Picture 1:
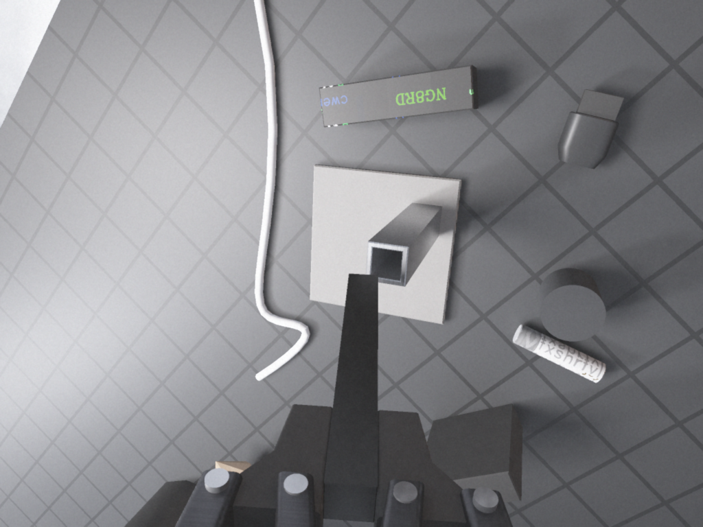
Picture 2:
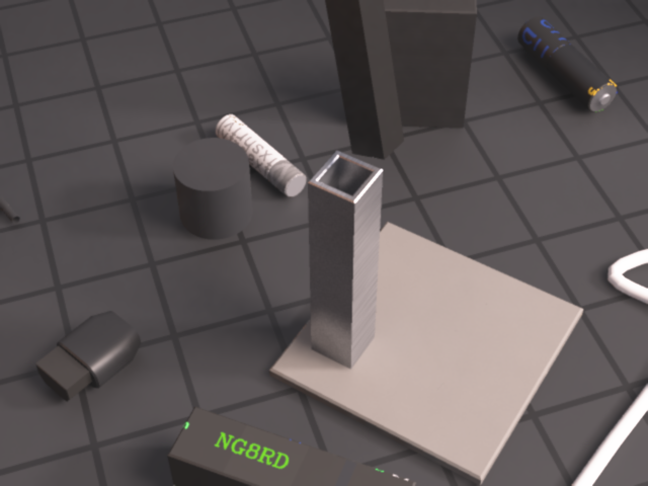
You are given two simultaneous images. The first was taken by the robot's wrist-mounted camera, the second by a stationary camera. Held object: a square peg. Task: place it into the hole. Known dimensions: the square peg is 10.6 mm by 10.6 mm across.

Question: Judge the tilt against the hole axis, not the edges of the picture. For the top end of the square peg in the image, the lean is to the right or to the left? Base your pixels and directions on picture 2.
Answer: left
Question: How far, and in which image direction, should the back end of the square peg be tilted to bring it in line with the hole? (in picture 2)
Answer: 10° to the right
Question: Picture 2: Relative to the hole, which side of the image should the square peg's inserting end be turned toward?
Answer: Left
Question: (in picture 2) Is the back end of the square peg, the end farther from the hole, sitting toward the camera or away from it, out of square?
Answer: Away from it
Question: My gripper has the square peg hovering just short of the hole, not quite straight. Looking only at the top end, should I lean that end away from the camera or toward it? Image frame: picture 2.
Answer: Toward the camera.
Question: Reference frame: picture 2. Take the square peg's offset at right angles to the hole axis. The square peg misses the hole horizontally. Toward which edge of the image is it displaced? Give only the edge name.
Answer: right
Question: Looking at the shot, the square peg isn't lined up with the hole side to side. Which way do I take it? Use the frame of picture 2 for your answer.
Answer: Left
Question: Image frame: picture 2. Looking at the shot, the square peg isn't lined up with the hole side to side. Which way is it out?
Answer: Right
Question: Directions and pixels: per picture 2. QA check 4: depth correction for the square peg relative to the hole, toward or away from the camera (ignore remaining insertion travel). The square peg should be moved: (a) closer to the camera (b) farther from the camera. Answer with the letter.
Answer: a
